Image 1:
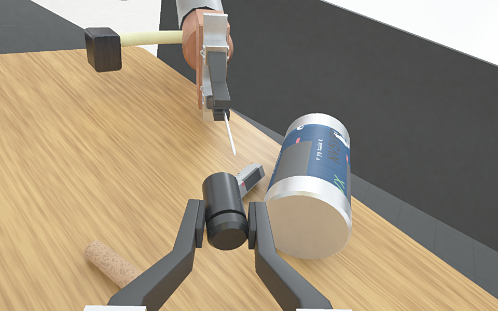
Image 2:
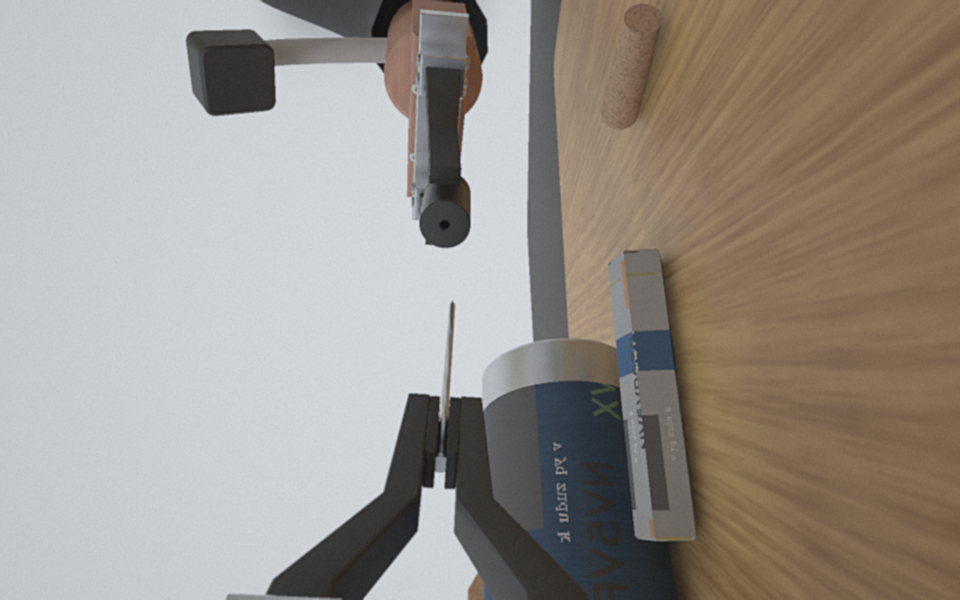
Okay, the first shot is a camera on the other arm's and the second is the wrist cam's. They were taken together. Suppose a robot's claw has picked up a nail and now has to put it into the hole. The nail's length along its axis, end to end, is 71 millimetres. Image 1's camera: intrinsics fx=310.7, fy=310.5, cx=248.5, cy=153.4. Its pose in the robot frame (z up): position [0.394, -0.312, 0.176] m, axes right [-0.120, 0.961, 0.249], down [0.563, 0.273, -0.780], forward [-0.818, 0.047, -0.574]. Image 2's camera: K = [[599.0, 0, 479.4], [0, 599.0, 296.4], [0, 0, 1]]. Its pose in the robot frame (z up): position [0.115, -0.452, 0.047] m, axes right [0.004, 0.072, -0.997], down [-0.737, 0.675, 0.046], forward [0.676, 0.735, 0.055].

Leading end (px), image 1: (235, 155)
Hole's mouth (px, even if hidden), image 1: (220, 185)
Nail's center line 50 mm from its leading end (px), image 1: (224, 114)
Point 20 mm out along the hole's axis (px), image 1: (216, 161)
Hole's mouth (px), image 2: (444, 225)
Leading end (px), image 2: (452, 300)
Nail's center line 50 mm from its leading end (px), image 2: (445, 402)
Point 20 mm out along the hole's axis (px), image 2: (442, 249)
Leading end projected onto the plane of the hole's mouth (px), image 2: (454, 258)
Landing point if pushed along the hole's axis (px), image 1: (244, 190)
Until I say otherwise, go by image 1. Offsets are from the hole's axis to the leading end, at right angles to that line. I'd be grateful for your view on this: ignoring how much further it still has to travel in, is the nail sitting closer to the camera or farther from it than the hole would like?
farther
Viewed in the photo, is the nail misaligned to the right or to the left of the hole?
Right
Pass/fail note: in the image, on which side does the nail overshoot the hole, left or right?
Right
